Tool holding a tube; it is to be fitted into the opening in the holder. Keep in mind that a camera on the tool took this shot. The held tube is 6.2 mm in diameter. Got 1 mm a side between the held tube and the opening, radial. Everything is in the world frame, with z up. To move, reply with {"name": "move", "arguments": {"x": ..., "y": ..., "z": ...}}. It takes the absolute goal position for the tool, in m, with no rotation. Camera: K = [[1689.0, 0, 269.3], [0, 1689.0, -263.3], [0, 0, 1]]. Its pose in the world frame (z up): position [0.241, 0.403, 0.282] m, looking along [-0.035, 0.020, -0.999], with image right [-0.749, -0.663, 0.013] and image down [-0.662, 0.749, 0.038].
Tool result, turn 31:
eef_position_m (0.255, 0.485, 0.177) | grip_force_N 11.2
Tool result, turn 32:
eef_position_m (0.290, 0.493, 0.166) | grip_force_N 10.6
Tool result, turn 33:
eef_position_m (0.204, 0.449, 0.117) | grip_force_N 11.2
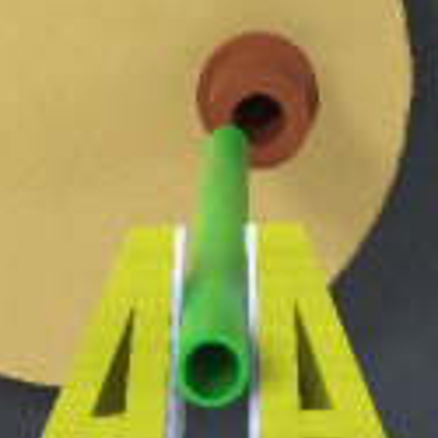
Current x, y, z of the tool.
(0.204, 0.449, 0.117)

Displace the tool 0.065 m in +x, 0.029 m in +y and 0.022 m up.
{"name": "move", "arguments": {"x": 0.269, "y": 0.478, "z": 0.139}}

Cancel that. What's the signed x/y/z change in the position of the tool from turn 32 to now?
(-0.086, -0.044, -0.049)

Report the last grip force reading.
11.2 N
